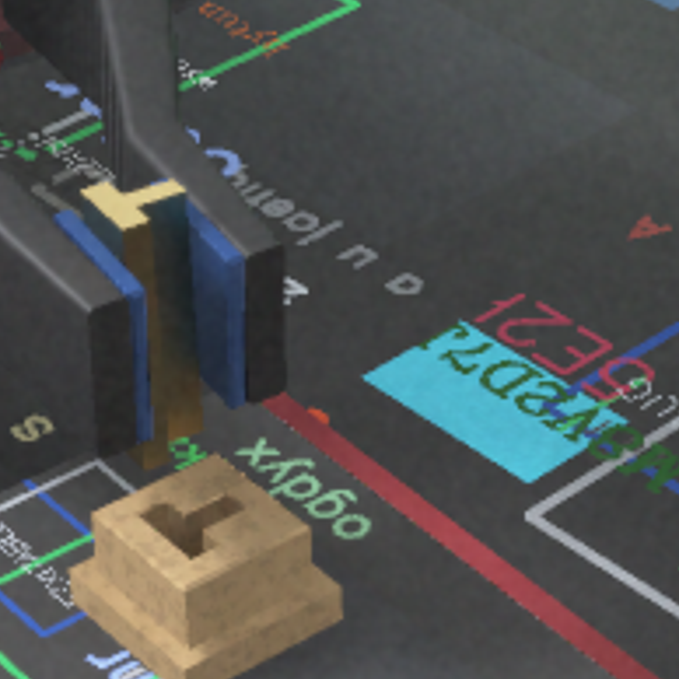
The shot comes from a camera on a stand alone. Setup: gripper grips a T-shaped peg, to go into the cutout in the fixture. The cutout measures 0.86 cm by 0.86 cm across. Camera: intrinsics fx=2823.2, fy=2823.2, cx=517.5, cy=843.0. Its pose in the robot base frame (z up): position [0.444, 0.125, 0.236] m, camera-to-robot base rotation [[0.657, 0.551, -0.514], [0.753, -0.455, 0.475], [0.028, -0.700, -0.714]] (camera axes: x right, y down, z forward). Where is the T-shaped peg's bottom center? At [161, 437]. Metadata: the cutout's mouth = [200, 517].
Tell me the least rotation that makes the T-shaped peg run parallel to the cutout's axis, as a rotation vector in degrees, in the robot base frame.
[1, 3, 0]
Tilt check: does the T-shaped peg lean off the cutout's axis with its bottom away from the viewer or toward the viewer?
Toward
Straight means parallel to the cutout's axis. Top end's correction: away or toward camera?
toward
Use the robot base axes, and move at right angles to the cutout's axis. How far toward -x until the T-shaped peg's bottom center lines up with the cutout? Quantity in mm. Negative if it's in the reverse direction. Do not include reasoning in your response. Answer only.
-5.2
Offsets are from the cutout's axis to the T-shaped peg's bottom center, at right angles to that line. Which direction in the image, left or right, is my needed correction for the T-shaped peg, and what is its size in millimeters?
Right, 3.2 mm
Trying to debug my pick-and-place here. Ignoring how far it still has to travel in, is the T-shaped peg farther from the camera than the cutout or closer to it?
Farther
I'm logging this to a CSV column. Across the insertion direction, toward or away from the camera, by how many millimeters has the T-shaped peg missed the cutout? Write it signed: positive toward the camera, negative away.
-4.1
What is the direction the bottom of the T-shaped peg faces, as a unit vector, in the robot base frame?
[0.05, -0.02, -1.00]
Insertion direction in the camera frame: [-0.03, 0.70, 0.71]
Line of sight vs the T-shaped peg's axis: 56°
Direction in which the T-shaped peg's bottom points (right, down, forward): [-0.01, 0.73, 0.68]
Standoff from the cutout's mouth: 6.7 mm
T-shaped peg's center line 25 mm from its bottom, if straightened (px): [143, 213]
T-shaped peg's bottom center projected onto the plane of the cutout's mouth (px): [165, 492]
